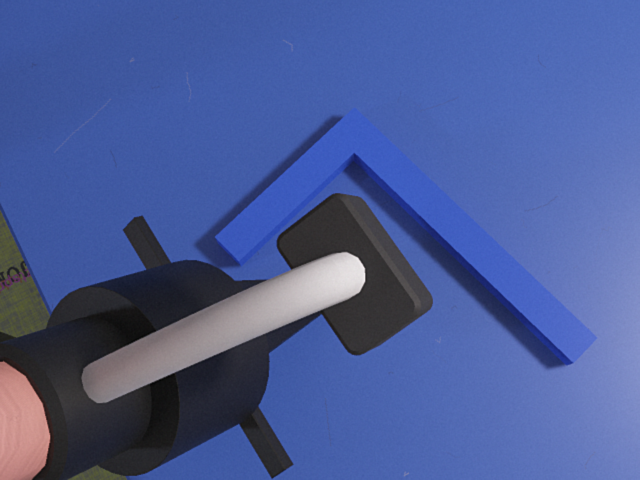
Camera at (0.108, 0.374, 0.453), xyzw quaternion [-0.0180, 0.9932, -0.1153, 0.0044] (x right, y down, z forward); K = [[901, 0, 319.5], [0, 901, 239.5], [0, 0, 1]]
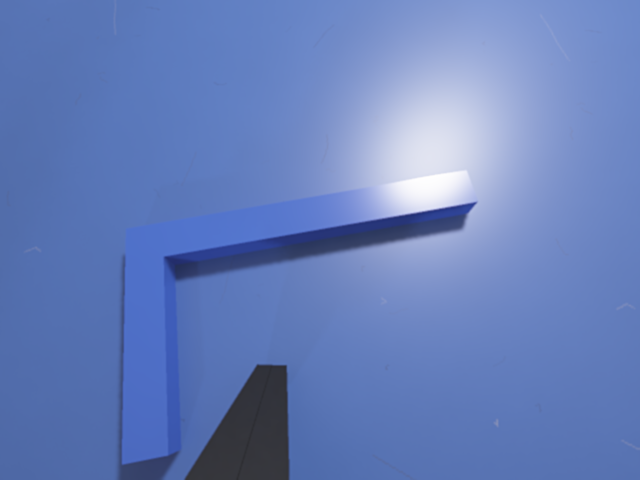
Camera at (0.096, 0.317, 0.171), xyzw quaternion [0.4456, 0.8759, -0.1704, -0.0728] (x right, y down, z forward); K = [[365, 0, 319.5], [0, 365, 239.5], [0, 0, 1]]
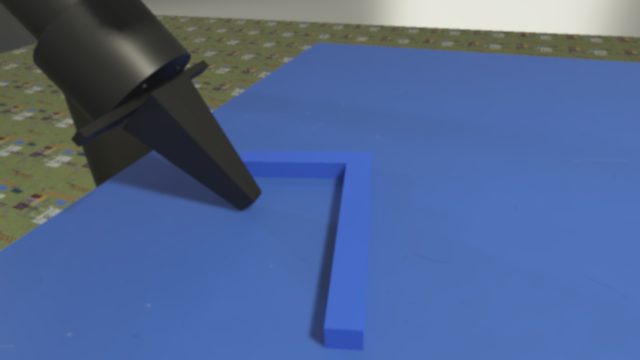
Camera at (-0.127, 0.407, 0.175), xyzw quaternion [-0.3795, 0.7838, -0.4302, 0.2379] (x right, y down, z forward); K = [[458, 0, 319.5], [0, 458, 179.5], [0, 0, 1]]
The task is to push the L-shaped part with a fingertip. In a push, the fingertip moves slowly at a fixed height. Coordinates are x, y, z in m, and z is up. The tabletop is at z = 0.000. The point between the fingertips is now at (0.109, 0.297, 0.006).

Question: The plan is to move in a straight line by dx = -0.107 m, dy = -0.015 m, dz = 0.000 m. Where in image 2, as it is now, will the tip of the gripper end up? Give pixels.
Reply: (380, 181)

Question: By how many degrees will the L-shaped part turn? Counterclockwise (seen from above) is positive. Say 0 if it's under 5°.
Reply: 15
